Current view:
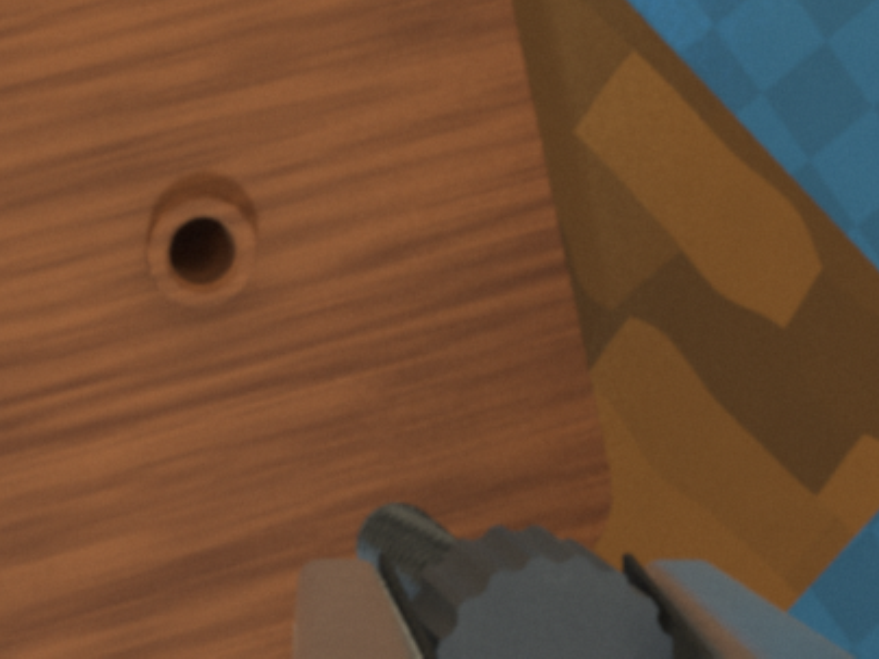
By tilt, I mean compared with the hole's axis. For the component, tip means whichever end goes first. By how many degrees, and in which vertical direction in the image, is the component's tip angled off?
6.4° down

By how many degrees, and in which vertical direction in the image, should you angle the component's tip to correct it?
6.4° up

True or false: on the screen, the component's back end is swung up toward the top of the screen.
True

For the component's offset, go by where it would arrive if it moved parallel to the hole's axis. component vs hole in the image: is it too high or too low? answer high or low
low

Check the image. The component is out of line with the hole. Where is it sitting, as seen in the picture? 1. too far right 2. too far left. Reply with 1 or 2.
2
